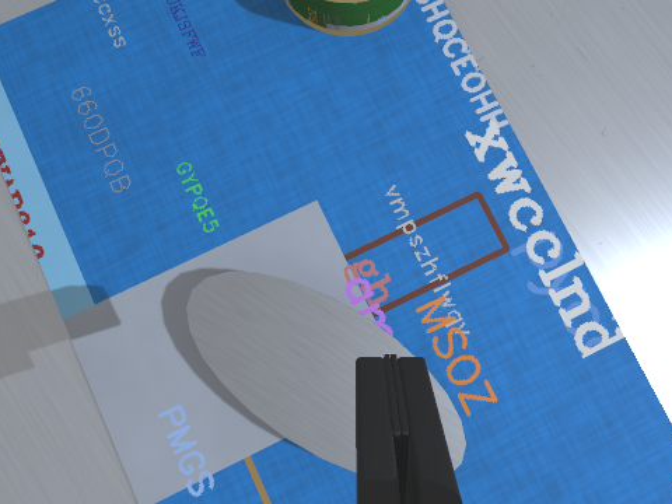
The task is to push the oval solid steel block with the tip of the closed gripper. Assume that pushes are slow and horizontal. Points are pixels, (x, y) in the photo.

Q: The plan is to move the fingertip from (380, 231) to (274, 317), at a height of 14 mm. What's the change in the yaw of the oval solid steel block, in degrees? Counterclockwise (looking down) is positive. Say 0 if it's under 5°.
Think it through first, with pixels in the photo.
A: In the photo, it goes mostly left.
The center of mass is at (325, 372).
The push's line passes above the center of mass.
Pushing left, above the center of mass, turns it counterclockwise.
Answer: 26
